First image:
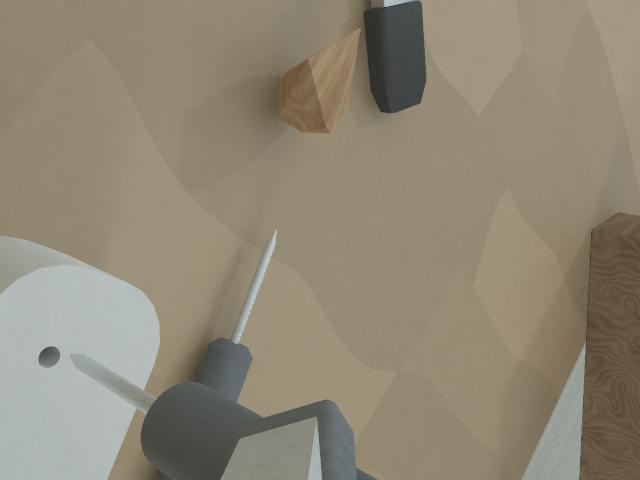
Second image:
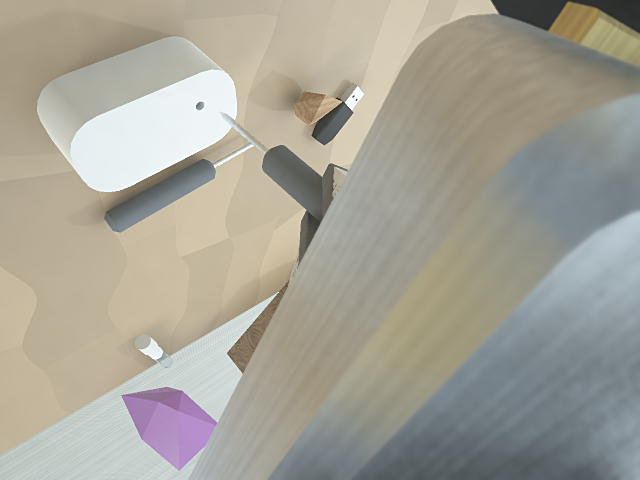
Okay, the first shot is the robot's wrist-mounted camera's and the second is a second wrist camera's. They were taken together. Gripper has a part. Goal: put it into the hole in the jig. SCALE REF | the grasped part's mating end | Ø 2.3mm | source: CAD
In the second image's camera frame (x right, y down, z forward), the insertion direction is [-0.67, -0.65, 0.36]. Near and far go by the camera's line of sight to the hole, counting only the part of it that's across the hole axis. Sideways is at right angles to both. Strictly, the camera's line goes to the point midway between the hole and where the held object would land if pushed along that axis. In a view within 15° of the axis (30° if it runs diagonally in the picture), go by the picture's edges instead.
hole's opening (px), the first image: (49, 357)
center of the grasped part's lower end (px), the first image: (70, 354)
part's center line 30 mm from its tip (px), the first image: (182, 425)
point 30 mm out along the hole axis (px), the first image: (151, 428)
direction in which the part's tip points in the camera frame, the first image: [-0.69, -0.16, 0.71]
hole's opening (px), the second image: (200, 105)
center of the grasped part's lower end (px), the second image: (219, 111)
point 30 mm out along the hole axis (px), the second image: (252, 155)
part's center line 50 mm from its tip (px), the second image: (318, 197)
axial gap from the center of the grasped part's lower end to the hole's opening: 8 mm
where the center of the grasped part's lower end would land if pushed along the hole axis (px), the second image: (206, 98)
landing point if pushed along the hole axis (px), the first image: (46, 338)

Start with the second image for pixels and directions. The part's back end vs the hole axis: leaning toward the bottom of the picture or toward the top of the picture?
up

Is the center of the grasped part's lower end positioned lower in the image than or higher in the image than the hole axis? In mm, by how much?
higher, 3 mm

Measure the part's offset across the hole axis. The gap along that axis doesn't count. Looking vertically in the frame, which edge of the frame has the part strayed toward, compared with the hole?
The top edge

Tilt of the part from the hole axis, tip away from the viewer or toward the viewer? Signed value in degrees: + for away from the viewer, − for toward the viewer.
1

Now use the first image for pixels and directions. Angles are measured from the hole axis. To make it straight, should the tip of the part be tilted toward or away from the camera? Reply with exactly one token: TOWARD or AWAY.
TOWARD

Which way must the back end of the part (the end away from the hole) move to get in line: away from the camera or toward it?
Away from the camera
